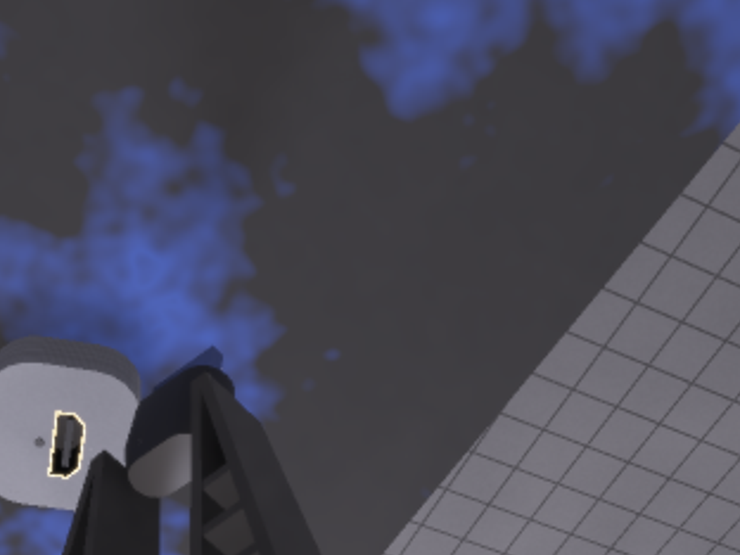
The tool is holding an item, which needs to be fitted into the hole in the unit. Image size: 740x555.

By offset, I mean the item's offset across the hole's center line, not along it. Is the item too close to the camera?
Yes.
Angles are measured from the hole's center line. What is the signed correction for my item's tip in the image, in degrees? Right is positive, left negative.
-7°
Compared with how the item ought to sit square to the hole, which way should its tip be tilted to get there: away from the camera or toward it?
Away from the camera
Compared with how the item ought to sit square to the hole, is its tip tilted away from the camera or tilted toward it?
Toward it
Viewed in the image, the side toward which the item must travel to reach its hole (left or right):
Left
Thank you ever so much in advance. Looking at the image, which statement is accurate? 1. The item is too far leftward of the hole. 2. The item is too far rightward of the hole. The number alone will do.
2
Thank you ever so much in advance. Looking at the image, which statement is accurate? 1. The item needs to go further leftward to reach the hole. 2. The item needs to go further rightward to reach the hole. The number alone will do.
1
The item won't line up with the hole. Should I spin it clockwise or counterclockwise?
Spin it 38° counterclockwise.
